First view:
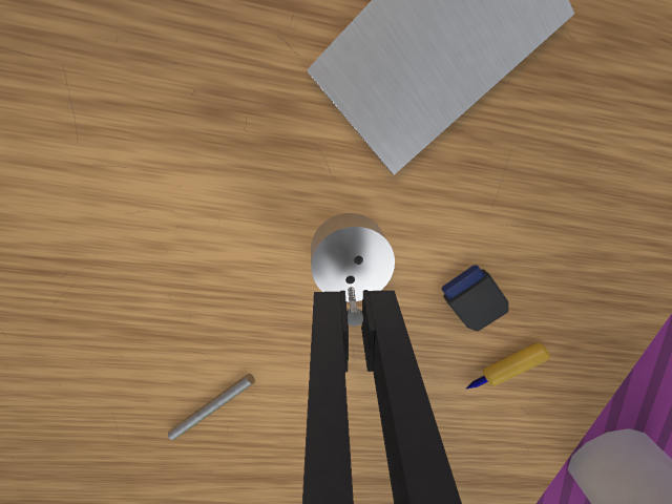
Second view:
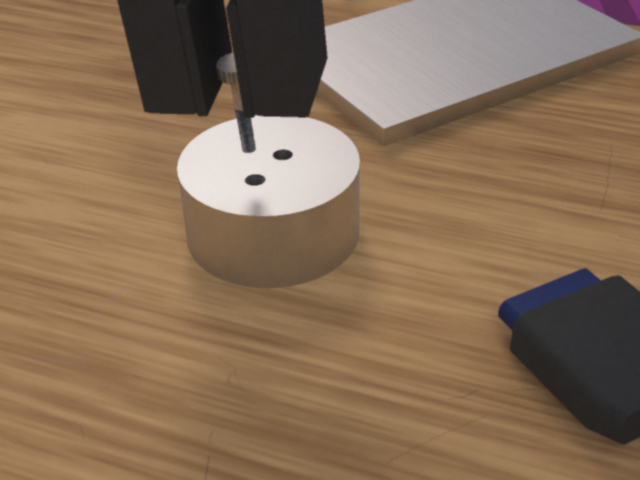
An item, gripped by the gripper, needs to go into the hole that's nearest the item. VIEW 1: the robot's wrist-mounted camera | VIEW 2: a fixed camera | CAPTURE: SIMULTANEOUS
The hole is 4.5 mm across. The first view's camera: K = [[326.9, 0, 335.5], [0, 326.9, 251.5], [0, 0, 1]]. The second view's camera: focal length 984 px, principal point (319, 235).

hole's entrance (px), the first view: (350, 279)
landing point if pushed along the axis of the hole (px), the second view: (251, 180)
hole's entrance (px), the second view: (255, 179)
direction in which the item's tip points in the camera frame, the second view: [0.09, 0.75, 0.65]
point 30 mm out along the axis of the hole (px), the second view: (245, 46)
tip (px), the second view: (249, 149)
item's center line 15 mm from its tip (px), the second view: (238, 85)
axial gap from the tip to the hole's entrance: 7.5 mm
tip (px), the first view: (351, 289)
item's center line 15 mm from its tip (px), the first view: (353, 310)
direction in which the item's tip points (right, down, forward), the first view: [-0.03, -0.48, 0.88]
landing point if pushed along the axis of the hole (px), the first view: (349, 280)
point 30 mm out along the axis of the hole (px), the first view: (360, 319)
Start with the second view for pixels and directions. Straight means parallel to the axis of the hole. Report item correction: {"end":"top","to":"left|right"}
{"end":"top","to":"right"}
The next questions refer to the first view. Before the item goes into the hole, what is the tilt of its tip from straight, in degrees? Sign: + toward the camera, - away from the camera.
+3°
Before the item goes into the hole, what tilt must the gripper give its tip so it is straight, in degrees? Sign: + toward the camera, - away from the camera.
-3°
